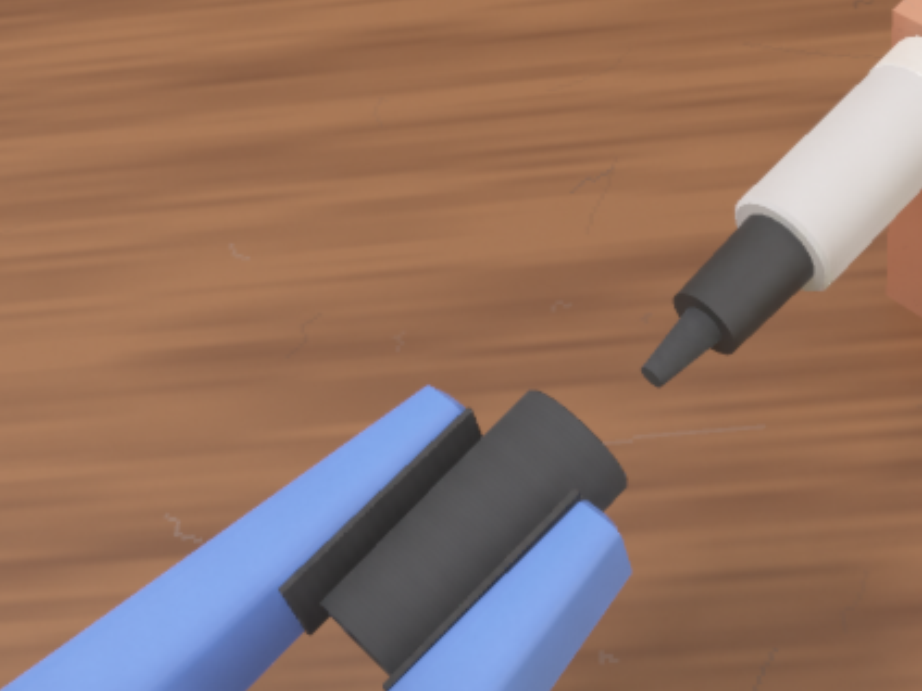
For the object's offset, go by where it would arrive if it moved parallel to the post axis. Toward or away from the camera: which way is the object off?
Toward the camera
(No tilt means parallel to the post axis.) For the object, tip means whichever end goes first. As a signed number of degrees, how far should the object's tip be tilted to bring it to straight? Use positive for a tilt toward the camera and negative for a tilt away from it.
-5°
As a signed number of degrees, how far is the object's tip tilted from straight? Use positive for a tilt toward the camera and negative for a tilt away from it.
+5°
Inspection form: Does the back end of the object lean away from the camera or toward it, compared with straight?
The back end leans 5° away from the camera.
